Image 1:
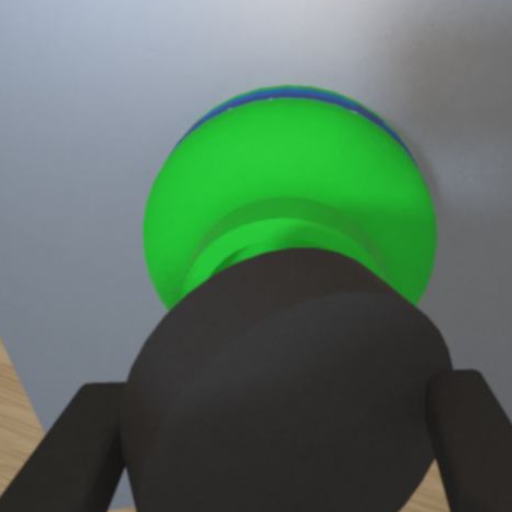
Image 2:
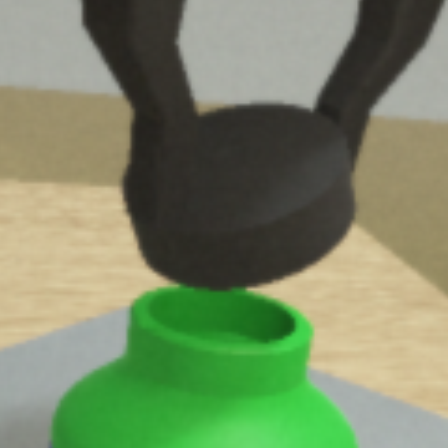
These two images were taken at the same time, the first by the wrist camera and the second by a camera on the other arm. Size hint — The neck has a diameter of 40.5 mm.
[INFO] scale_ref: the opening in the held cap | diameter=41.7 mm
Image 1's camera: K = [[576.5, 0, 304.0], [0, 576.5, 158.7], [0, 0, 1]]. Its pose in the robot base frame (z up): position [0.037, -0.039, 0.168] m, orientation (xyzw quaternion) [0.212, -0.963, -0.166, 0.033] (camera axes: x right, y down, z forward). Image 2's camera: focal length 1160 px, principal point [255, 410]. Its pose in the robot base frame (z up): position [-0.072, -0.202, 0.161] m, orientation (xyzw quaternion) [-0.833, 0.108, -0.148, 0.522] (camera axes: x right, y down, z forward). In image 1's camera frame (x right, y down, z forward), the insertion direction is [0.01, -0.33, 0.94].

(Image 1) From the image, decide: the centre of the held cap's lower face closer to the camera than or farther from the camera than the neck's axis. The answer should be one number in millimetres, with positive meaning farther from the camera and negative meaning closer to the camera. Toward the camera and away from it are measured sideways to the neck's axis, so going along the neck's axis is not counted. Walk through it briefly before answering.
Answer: Image 1: leading end at [274, 385], neck at [285, 316]
Image 2: leading end at [246, 221], neck at [222, 314]
Let g be the gap along the axis, d the offset away from image 1's camera, and s the offset to the right in image 1
s ≈ -1.1 mm
In image 1 it looks 10.4 mm out along the axis: 0.57 g + 0.82 d + 0.01 s = 10.4
In image 2 it looks 20.1 mm out along the axis: 0.94 g + 0.26 d - 0.22 s = 20.1
Solving: g = 21.8 mm, d = -2.5 mm
Answer: -2.5

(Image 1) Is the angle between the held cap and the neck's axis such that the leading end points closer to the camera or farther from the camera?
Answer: Farther

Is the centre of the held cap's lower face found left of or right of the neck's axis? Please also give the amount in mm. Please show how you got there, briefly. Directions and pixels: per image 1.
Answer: Leading end at [274, 385], neck at [285, 316]
Gap along the axis ≈ 21.7 mm
Pushed straight on, it lands at [280, 305]
Its miss has a component of 5.7 px left
Scale that way ≈ 5.25 px/mm
Offset = 5.7 / 5.25 = 1.1 mm
Answer: 1.1 mm left

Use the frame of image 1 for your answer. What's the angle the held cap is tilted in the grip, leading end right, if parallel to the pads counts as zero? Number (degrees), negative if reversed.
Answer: -27

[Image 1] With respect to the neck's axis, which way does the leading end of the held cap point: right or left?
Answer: Left
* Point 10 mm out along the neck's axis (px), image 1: [283, 349]
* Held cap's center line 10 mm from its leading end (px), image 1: [302, 429]
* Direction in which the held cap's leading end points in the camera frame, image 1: [-0.44, -0.27, 0.86]
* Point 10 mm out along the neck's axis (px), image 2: [228, 271]
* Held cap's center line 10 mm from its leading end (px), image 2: [237, 181]
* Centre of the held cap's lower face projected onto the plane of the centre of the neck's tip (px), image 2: [233, 317]

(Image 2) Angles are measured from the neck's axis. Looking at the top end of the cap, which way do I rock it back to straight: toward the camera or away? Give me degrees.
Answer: Away from the camera, 21°

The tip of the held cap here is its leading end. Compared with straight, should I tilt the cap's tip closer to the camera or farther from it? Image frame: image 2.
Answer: Closer to the camera.
